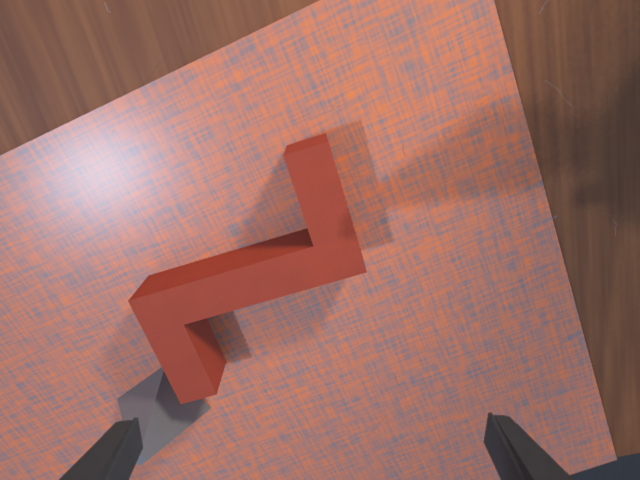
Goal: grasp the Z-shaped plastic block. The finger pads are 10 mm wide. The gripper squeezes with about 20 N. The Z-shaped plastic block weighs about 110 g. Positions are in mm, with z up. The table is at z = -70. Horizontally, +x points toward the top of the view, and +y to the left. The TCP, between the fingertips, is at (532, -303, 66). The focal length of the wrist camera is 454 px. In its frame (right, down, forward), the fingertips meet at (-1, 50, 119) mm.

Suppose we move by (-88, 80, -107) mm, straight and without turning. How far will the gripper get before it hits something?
All the way

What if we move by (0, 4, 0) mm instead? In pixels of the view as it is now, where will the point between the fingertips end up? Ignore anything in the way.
(298, 430)

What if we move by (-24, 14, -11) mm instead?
(266, 467)
